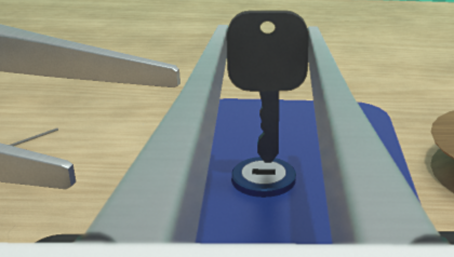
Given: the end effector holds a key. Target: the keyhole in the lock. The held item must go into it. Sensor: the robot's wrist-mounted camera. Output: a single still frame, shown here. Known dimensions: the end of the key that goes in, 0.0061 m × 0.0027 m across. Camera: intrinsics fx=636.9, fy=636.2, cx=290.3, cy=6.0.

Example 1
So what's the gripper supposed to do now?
Tilt the key's rear end 4 degrees closer to the camera, pivoting on its tip. Shift the key 1.1 mm left and 1.0 mm closer to the camera. Then guide it straight in.
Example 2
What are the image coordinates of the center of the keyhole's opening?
[263, 171]
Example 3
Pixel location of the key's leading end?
[268, 161]
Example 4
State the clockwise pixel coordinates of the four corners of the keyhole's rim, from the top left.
[252, 168], [275, 169], [275, 175], [251, 174]
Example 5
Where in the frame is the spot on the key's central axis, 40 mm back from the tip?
[267, 21]
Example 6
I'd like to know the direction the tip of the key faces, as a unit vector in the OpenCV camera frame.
[0.00, 0.98, 0.20]
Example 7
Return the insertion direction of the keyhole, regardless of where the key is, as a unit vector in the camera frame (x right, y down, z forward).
[-0.03, 0.96, 0.27]
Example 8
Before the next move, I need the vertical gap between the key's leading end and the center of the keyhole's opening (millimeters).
2.8 mm
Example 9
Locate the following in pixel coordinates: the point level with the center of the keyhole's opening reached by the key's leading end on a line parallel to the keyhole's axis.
[267, 170]
